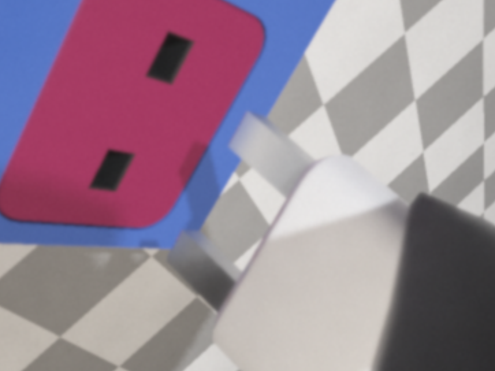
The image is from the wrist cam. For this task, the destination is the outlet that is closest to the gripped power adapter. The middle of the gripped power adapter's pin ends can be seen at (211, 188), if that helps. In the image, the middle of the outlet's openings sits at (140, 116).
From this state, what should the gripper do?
It's lined up and straight, so slide it straight in.
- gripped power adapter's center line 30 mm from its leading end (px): (339, 308)
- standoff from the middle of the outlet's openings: 19 mm
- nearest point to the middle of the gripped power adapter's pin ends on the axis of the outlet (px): (211, 188)
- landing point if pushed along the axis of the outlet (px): (140, 117)
